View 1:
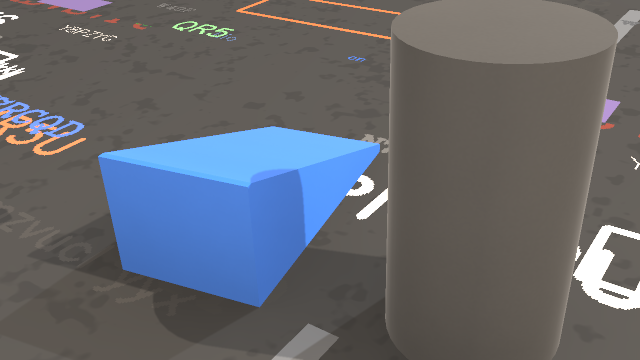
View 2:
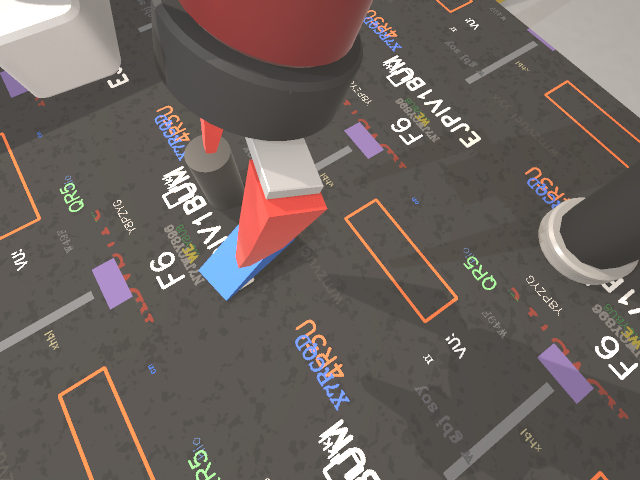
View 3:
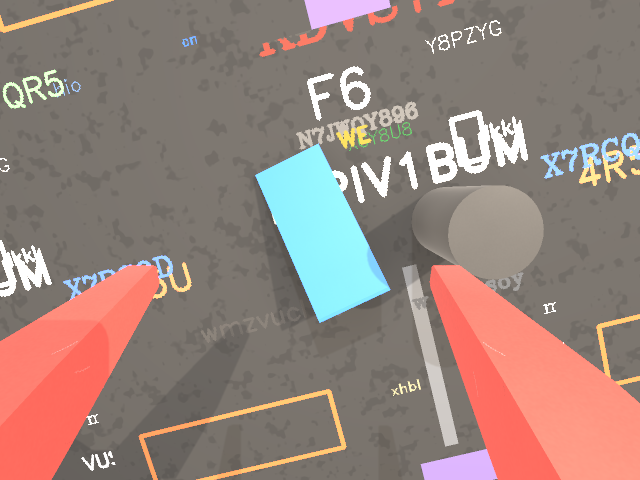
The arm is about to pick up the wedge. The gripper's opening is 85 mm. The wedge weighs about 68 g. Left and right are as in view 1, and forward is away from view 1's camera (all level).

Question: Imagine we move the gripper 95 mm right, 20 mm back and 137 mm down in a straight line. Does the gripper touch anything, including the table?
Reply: Yes.
